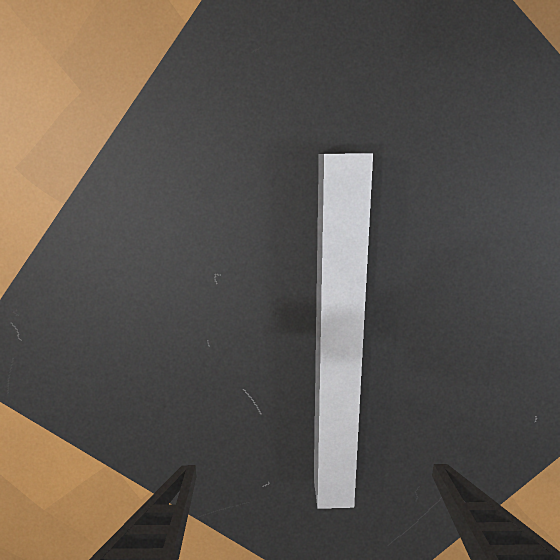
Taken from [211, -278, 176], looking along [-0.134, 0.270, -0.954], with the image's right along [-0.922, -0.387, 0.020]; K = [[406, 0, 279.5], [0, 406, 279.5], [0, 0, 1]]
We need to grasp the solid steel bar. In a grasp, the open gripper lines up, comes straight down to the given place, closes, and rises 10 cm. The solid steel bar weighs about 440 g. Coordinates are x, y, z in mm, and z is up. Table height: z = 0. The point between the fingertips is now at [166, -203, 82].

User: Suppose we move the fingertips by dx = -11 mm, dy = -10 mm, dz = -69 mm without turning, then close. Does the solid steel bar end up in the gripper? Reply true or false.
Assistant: true

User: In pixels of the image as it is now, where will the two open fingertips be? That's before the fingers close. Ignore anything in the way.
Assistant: [254, 343] and [406, 344]
